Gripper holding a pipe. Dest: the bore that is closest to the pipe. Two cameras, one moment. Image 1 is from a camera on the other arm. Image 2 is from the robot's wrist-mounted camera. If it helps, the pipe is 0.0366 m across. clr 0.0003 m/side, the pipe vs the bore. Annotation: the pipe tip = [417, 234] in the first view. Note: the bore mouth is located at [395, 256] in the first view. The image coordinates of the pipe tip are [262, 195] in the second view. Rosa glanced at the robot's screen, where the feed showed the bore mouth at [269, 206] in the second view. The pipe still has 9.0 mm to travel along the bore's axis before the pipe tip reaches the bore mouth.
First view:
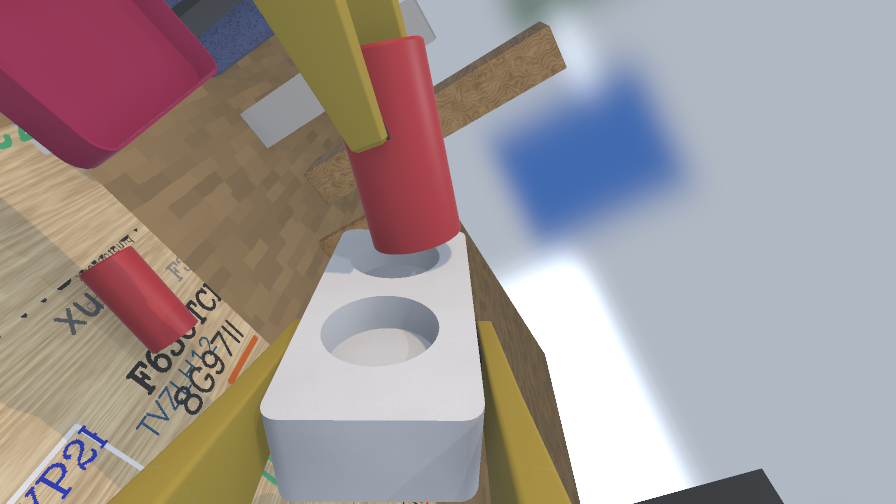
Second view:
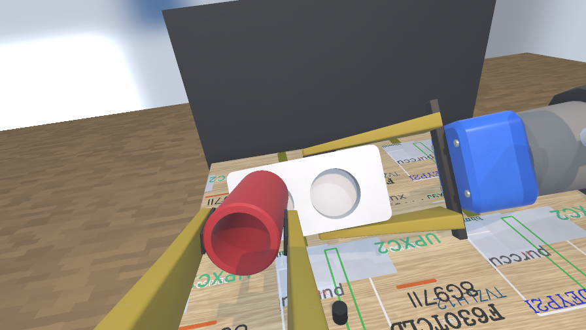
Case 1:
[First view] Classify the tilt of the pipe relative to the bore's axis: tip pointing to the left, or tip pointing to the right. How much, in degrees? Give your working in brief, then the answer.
Tip at [417, 234]
50 mm back along its center line: [387, 110]
If it were straight, that would be at [415, 108]
The difference has a component of 28.9 px to the left
At about 2.76 px/mm, that's 28.9 / 2.76 = 10.5 mm
Its back end leans asin(10.5 / 50) = 12° that way, so its tip points to the right
Final answer: 12° right
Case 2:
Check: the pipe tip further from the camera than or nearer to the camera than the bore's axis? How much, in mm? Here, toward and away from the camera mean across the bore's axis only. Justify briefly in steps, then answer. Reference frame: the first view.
Tip at [417, 234], bore at [395, 256]
Gap along the axis ≈ 9.0 mm
Pushed straight in, it lands at [417, 254]
Its miss has a component of 1.1 px further from the camera
Scale that way ≈ 1.08 px/mm
Offset = 1.1 / 1.08 = 1.0 mm
Final answer: 1.0 mm further
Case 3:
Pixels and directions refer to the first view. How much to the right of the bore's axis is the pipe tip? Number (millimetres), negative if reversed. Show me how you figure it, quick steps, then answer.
Tip at [417, 234], bore at [395, 256]
Gap along the axis ≈ 9.0 mm
Pushed straight in, it lands at [417, 254]
Its miss has a component of 22.2 px to the right
Scale that way ≈ 2.4 px/mm
Offset = 22.2 / 2.4 = 9.2 mm
Final answer: 9.2
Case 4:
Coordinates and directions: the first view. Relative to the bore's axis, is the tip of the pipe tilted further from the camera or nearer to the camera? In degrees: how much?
4° nearer
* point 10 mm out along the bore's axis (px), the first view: [394, 234]
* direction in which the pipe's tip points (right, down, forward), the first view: [0.19, 0.90, 0.40]
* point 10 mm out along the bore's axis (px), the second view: [267, 208]
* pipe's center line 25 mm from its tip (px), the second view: [257, 207]
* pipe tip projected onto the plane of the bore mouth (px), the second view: [264, 194]
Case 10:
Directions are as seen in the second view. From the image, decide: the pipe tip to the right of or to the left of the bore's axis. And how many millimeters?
3.5 mm left
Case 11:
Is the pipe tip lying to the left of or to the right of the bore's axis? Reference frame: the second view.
left
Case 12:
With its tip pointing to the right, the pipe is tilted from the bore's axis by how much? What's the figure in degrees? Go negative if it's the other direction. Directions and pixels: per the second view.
0
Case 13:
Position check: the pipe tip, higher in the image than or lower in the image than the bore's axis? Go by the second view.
higher
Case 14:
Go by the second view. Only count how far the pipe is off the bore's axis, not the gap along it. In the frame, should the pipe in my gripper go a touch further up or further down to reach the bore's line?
down
